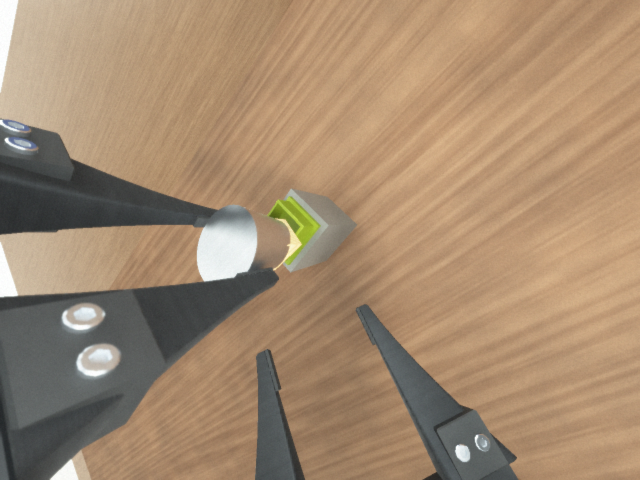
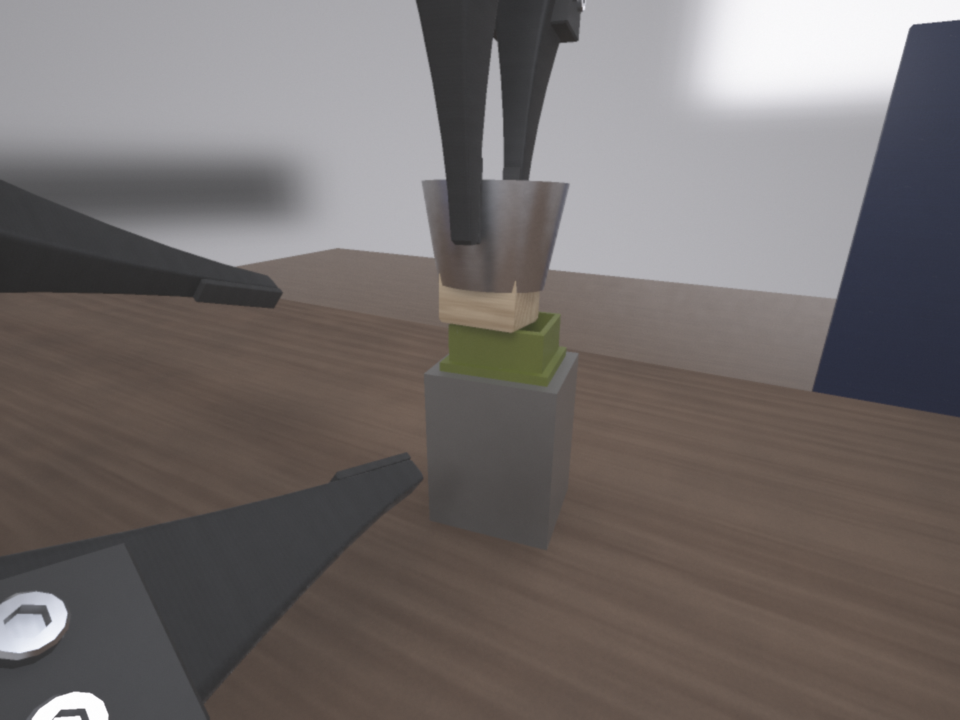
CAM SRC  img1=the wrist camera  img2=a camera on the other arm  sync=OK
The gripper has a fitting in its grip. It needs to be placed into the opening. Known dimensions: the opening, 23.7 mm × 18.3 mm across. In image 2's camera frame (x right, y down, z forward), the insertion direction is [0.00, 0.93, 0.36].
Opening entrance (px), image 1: (276, 231)
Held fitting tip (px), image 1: (281, 245)
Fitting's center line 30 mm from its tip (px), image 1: (234, 247)
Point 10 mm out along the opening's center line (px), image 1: (264, 232)
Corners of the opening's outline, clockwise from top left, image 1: (277, 203), (300, 226), (275, 259), (255, 236)
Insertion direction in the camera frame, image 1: [0.45, -0.06, 0.89]
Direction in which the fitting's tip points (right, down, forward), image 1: [0.50, -0.02, 0.87]
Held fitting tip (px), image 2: (489, 321)
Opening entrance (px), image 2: (506, 318)
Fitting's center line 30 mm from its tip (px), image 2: (492, 204)
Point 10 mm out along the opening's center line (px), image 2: (507, 283)
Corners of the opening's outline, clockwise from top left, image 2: (454, 322), (478, 306), (555, 314), (540, 332)
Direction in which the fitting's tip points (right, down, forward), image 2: [-0.03, 0.95, 0.30]
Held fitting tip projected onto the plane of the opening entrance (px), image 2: (489, 324)
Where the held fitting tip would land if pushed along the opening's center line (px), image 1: (282, 244)
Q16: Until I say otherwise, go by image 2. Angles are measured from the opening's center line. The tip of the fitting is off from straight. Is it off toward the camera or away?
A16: toward
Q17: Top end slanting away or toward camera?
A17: away
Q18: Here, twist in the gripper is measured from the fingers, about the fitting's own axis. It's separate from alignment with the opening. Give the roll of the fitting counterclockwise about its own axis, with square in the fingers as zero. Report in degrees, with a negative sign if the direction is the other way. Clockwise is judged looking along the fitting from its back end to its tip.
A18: -8
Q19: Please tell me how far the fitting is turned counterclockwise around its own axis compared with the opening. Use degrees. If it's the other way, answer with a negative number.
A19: -8
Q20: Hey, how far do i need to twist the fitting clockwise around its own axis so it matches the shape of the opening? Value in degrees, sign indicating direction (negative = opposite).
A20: -8
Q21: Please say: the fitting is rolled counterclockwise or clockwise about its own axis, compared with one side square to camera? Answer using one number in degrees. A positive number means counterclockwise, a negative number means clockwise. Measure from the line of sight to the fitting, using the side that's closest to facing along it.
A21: -27
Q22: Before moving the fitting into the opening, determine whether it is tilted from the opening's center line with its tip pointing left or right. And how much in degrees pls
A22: Left, 1°
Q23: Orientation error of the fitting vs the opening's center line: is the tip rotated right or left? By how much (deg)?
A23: Left, 1°
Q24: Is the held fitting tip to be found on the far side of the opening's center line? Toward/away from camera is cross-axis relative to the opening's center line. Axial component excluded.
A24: No
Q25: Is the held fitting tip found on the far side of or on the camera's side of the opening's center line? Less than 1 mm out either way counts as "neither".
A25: Camera's side
